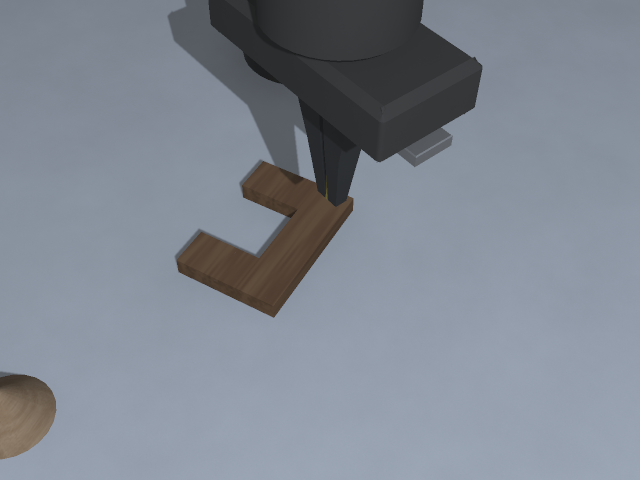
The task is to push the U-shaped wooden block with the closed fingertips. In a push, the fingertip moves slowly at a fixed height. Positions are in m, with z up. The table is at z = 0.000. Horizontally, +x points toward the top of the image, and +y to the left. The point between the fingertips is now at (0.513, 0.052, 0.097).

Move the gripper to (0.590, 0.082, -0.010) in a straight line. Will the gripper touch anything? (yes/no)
yes
